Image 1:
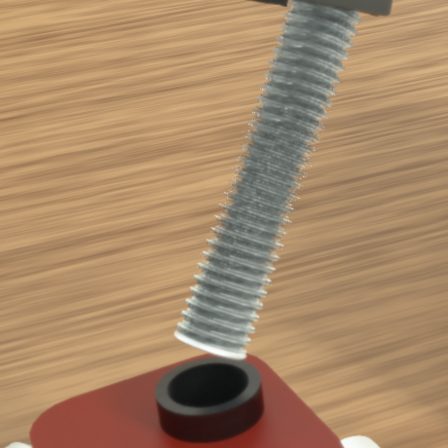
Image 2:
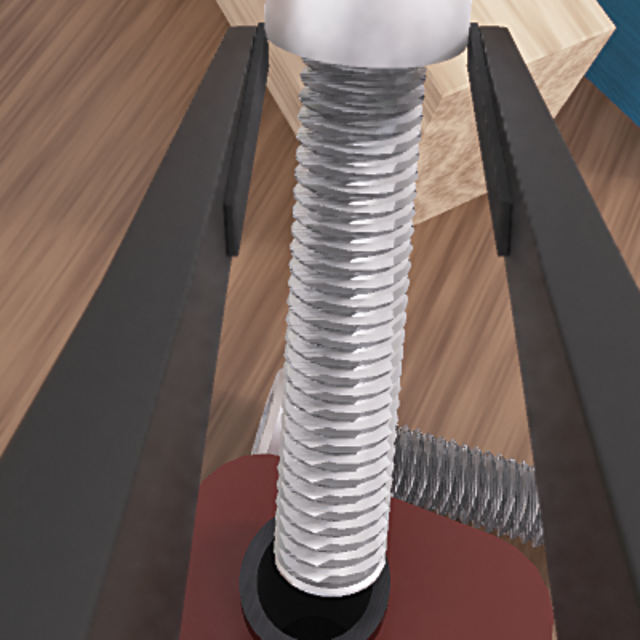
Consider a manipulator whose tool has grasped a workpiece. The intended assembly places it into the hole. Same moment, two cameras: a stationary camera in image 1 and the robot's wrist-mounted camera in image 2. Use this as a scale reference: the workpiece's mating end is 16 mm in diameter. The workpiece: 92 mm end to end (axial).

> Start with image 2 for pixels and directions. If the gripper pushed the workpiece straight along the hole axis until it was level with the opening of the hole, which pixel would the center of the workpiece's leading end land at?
[328, 579]

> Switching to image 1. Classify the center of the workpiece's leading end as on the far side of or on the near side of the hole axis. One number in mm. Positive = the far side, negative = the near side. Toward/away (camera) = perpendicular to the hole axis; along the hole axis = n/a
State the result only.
-1

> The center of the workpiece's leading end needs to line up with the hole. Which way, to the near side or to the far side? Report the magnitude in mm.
Far side, 1 mm

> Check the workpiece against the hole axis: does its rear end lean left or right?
Right

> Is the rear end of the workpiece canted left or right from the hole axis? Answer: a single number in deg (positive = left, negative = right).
-27

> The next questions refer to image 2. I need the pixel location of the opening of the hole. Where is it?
[315, 579]

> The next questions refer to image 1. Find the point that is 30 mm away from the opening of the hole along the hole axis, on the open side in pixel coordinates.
[189, 256]

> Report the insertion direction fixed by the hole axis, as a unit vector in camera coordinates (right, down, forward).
[0.08, 0.91, 0.40]

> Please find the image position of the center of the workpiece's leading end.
[209, 347]

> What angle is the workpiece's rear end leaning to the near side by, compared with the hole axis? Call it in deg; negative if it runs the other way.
-21

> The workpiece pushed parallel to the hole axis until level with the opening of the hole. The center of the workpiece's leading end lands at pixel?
[214, 387]

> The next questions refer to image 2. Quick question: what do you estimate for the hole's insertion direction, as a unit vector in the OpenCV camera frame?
[-0.04, 0.61, 0.79]

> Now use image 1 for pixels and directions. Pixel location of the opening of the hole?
[208, 384]

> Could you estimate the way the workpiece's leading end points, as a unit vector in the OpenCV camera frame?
[-0.33, 0.95, -0.02]

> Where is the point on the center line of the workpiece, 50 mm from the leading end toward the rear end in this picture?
[288, 117]

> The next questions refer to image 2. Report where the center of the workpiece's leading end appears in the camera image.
[329, 559]
